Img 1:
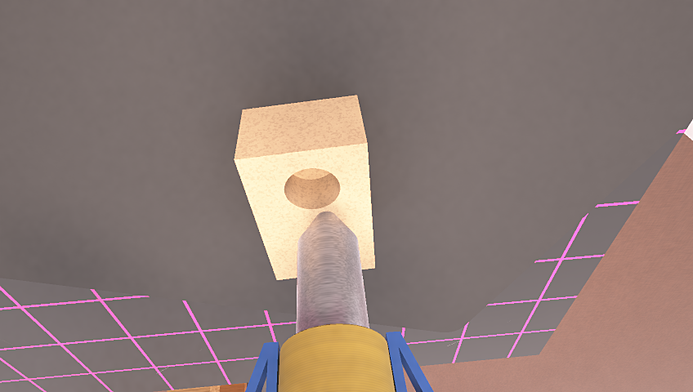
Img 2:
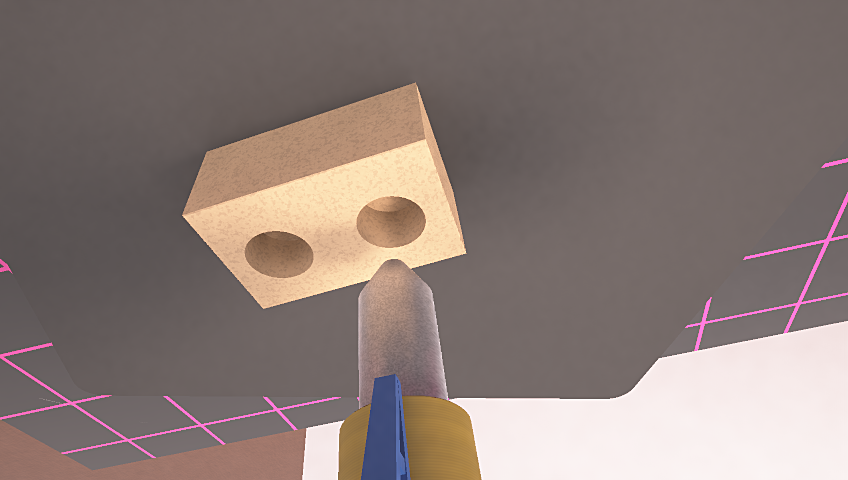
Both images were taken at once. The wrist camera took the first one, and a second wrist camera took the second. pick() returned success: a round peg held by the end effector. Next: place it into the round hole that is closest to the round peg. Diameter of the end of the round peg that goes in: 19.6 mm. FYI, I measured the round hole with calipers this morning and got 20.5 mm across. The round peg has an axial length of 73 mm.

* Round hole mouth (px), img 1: (312, 189)
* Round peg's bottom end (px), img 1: (326, 218)
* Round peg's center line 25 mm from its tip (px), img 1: (329, 279)
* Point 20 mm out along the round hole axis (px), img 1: (314, 231)
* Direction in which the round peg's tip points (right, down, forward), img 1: [-0.07, -0.68, 0.73]
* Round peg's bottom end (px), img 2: (393, 267)
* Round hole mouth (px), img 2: (391, 223)
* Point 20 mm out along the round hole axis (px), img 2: (394, 273)
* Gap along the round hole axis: 13.8 mm
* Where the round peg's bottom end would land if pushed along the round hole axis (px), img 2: (391, 234)
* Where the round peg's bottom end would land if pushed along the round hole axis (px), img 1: (324, 191)

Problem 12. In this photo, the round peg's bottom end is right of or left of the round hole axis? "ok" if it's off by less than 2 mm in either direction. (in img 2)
ok

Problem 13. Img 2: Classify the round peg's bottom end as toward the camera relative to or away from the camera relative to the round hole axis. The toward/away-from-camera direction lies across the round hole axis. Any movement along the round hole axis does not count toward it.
Away

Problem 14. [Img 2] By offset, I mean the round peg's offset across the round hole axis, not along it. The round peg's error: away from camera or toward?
Away from the camera.

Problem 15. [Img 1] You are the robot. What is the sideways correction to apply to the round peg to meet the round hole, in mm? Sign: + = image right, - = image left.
-4.3 mm

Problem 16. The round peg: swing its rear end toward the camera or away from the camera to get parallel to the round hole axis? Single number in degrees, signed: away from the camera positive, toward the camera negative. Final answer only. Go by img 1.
0.7

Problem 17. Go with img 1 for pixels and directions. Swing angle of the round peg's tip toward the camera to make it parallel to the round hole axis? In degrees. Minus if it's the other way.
0.7

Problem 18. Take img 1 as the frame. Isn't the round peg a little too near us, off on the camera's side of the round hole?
No

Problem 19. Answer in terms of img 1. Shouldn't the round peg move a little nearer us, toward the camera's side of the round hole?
Yes
